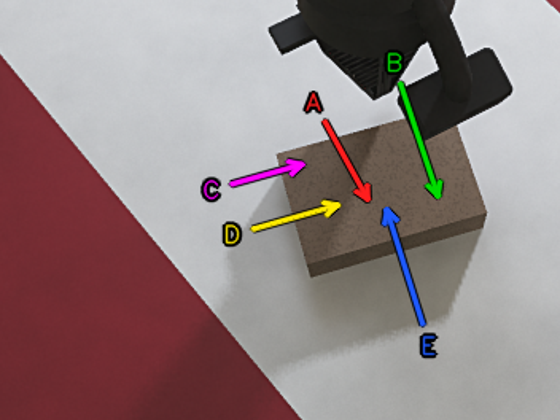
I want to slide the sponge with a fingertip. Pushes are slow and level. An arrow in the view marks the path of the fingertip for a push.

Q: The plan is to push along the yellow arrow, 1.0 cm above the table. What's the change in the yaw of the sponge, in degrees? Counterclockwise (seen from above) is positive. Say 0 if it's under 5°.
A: 0
